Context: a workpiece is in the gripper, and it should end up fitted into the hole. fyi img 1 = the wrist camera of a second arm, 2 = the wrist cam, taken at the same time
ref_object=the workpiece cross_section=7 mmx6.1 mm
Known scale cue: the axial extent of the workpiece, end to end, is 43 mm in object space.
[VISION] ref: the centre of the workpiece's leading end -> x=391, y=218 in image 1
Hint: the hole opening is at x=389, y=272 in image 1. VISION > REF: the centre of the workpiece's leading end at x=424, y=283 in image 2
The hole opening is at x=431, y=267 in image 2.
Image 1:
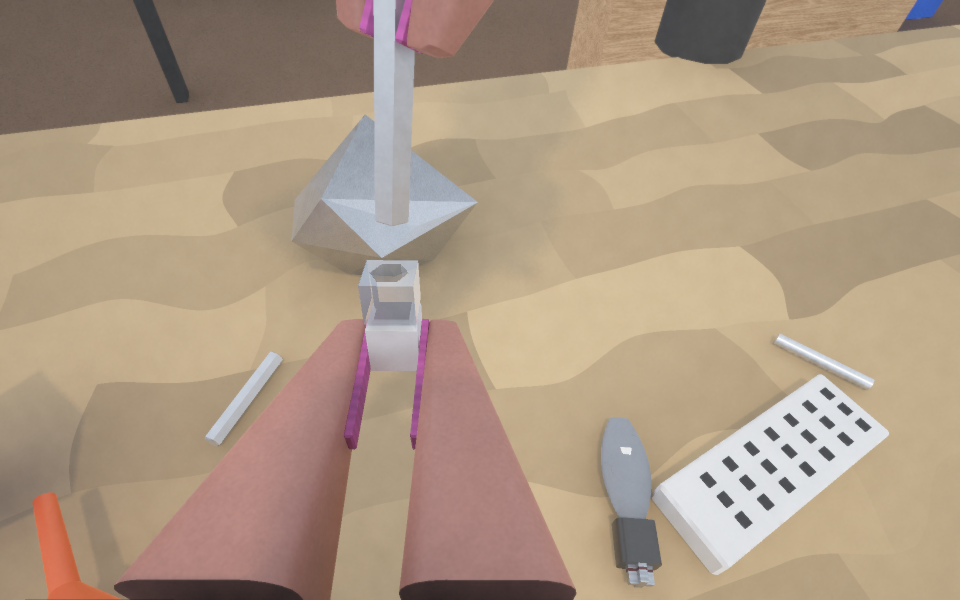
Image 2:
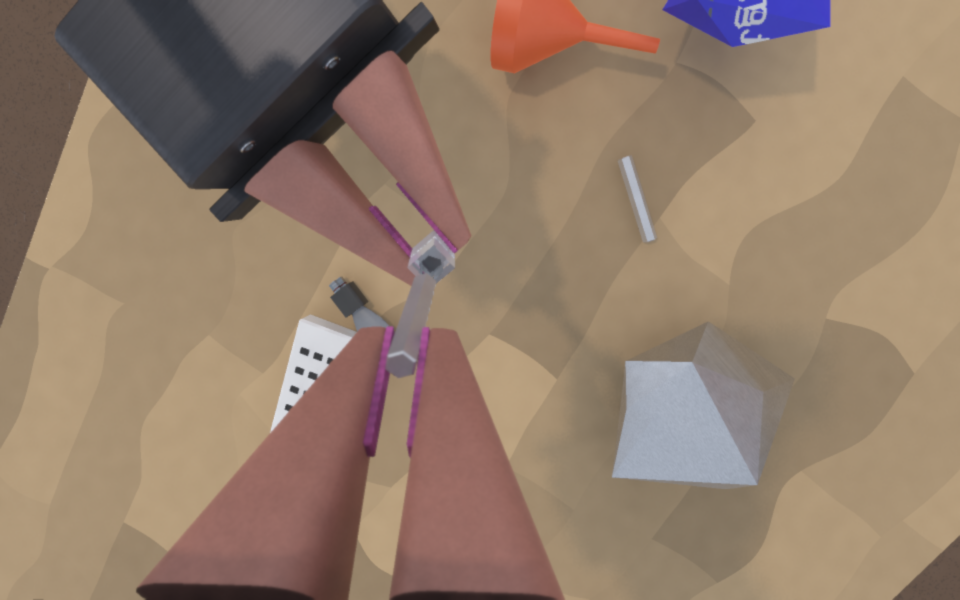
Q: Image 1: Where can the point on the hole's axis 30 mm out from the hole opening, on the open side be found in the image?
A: x=372, y=120
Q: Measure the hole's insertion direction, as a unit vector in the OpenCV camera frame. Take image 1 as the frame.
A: [-0.01, 0.81, 0.58]
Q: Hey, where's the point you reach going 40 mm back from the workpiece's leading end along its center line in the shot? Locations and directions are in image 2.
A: x=402, y=359
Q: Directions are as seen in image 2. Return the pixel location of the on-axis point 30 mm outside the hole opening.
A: x=426, y=303
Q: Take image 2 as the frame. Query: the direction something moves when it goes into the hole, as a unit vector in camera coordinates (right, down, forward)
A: [-0.05, -0.36, 0.93]
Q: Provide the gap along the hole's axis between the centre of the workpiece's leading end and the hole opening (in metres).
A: 0.0121 m
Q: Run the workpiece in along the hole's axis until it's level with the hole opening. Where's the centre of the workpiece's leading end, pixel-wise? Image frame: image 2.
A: x=426, y=270
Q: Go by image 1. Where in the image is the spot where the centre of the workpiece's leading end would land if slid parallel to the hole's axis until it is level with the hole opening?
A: x=397, y=273
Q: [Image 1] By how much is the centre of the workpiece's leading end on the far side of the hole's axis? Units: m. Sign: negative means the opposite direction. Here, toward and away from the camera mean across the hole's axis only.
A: -0.0005
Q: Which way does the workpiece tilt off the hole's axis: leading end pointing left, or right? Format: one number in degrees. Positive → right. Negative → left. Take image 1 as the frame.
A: -6
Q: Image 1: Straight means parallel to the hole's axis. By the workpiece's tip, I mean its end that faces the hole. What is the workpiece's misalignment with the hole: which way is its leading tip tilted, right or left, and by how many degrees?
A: Left, 6 degrees
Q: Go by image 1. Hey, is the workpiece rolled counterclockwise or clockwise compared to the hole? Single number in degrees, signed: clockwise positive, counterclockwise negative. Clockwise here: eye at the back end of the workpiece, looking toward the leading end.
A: 22
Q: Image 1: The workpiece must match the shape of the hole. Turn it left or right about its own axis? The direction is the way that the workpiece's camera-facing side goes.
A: right
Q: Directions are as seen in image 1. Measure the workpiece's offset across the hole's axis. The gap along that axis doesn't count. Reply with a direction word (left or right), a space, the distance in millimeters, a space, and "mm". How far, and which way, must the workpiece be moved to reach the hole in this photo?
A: left 1.6 mm
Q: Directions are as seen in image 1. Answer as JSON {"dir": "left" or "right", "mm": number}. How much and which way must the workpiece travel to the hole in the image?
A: {"dir": "left", "mm": 1.6}
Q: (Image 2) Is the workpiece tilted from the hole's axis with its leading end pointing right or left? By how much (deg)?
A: right, 3 degrees
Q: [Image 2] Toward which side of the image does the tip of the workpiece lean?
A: Right
